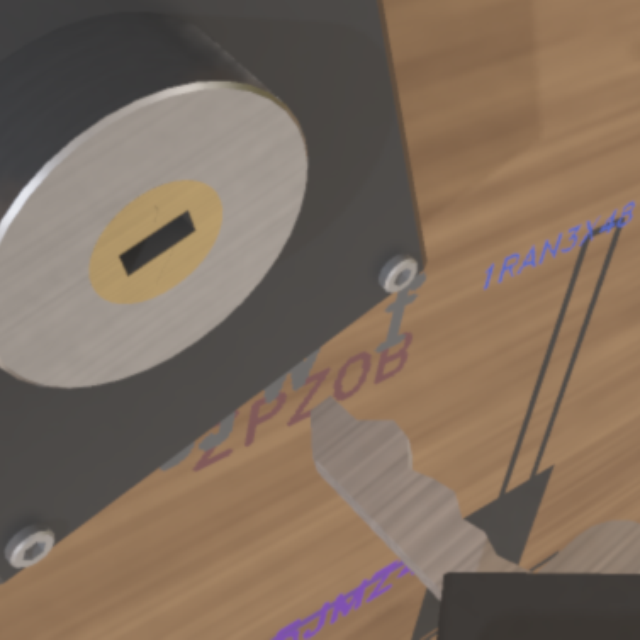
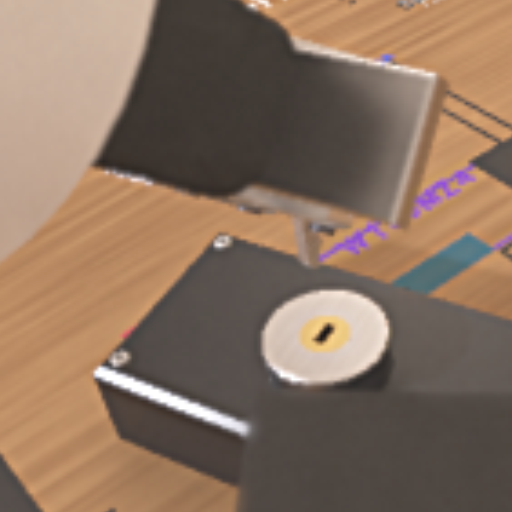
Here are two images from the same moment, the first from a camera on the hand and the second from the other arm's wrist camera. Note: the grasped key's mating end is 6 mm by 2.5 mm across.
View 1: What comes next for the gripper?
It's lined up and straight, so push it straight in.
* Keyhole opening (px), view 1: [157, 242]
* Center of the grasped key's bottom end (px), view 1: [323, 411]
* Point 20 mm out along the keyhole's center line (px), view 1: [311, 399]
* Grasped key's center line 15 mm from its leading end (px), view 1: [456, 548]
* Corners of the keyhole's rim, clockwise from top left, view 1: [118, 255], [187, 209], [195, 230], [127, 276]
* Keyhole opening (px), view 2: [325, 333]
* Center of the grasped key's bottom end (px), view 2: [313, 264]
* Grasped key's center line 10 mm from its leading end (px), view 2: [307, 229]
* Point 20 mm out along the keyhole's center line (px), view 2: [314, 269]
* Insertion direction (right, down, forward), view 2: [0.05, 0.72, 0.70]
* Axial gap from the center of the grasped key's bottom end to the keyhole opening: 21 mm
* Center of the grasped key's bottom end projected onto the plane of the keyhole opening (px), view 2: [325, 333]
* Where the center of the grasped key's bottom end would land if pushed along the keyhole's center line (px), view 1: [157, 243]
